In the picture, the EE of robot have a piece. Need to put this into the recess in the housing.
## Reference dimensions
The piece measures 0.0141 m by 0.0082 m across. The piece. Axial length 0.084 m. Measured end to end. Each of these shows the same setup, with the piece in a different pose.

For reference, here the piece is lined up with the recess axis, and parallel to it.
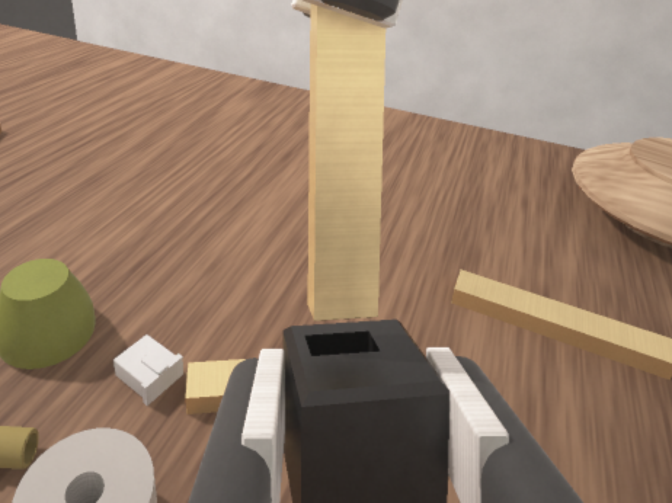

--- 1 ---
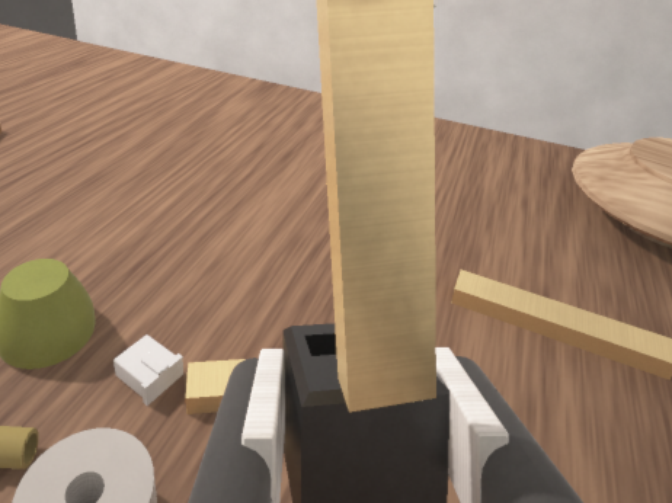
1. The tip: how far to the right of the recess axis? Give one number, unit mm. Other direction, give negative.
+8.5

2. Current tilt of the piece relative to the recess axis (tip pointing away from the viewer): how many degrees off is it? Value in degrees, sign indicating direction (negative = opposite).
+7
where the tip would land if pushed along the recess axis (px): (384,438)

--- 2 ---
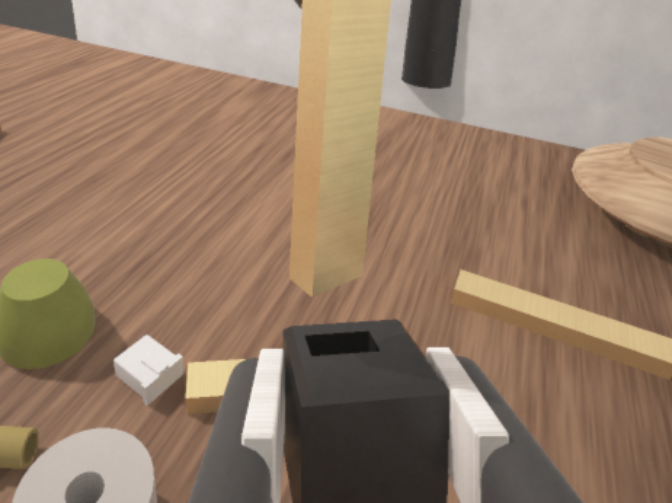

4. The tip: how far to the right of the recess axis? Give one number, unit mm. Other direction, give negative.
-3.6

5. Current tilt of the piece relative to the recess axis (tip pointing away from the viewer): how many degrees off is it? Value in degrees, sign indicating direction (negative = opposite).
+13
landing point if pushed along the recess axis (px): (325,344)

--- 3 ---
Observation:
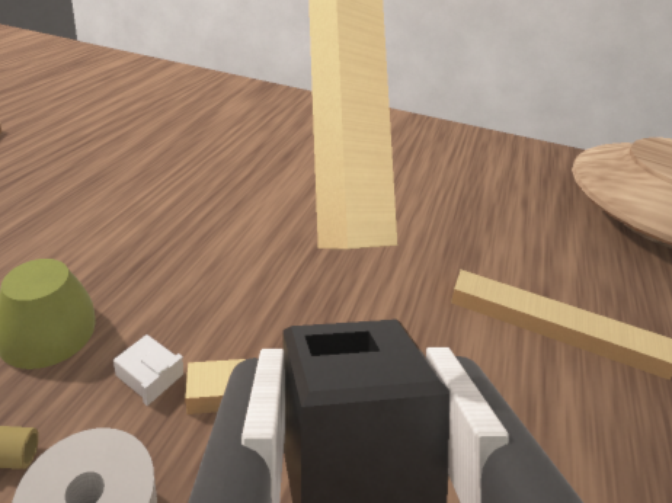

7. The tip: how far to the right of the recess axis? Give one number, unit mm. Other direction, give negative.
+3.2

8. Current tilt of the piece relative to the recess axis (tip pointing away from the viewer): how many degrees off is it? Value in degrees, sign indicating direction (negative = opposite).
-16
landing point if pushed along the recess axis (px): (355,369)

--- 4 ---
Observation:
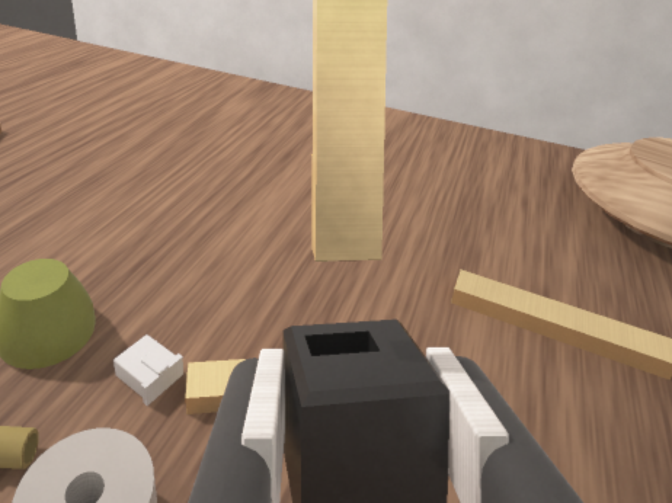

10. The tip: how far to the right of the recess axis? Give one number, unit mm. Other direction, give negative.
+0.6

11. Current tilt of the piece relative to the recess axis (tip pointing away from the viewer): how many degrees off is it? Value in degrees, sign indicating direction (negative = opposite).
0
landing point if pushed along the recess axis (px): (344,343)

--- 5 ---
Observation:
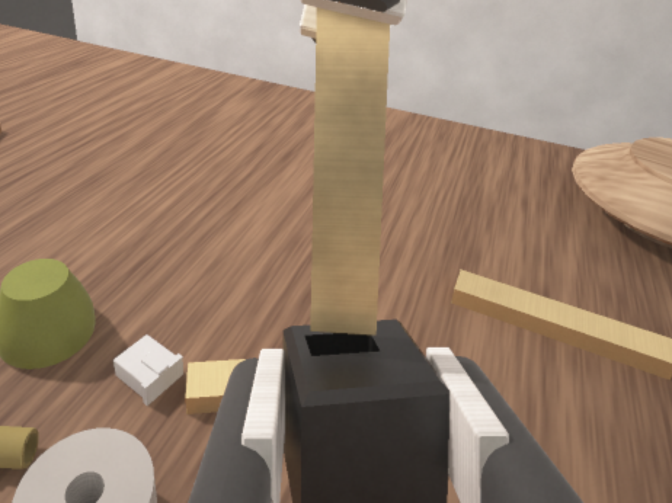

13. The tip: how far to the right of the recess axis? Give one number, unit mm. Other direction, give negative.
+0.4

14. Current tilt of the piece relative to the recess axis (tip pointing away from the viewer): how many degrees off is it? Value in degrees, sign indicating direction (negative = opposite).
+3
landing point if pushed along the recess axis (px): (343,343)

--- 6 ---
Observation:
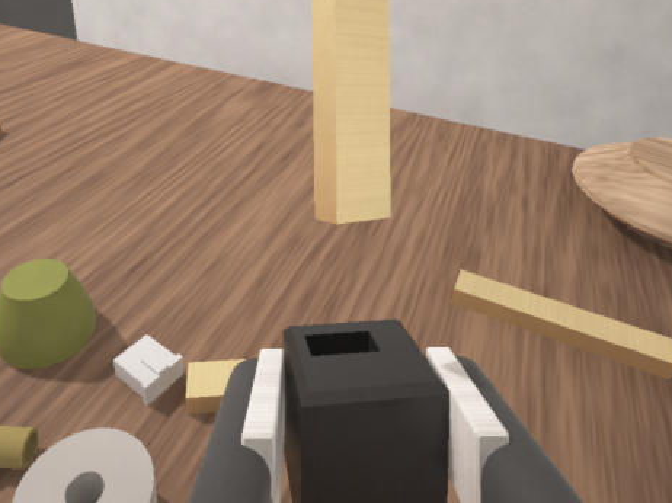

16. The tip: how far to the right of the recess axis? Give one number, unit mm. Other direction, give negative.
+1.9

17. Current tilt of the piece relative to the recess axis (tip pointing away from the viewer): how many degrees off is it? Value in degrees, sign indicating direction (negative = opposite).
-5
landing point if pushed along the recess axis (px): (350,346)

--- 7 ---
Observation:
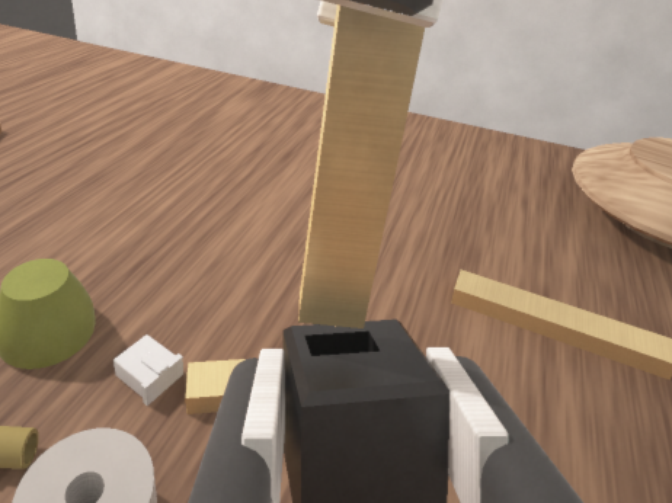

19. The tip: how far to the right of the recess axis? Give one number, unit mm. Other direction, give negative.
-2.5

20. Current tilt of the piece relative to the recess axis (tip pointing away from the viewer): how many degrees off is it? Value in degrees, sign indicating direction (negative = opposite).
+18
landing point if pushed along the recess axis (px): (330,344)
